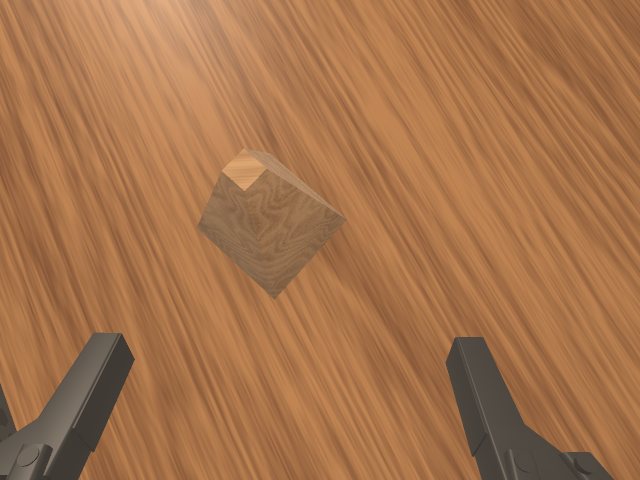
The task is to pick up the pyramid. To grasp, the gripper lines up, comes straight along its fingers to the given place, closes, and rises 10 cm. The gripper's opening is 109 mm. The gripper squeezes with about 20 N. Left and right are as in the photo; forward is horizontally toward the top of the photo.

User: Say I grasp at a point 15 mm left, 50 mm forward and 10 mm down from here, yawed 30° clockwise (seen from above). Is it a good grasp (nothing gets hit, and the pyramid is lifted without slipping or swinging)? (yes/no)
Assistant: yes
